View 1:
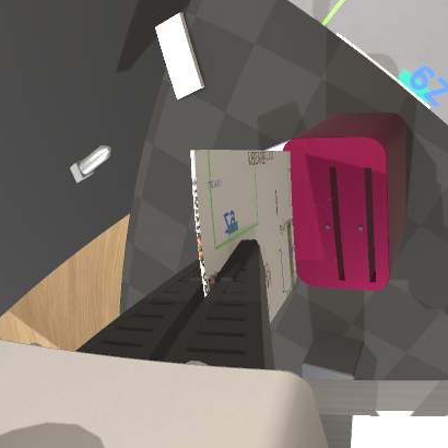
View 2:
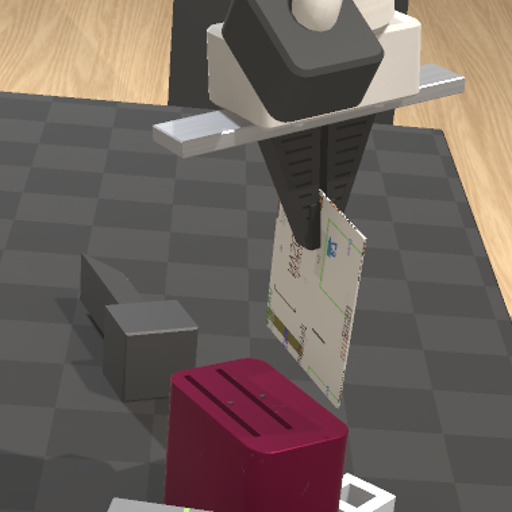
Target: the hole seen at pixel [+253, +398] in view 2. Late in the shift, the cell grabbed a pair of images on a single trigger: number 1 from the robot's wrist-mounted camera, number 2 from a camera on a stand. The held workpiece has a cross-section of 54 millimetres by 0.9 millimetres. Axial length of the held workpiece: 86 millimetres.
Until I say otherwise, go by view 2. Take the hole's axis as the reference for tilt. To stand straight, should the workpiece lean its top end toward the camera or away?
away

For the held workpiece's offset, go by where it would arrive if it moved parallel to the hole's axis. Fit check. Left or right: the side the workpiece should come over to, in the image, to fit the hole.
Left

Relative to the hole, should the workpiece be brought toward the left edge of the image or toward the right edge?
It should be brought toward the left edge.

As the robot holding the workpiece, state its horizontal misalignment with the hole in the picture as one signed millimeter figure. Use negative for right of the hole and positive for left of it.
-18.0 mm

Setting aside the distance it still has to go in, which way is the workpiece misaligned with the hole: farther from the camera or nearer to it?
Nearer

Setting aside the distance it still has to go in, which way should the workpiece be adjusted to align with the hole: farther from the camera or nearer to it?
Farther

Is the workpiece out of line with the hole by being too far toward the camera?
Yes
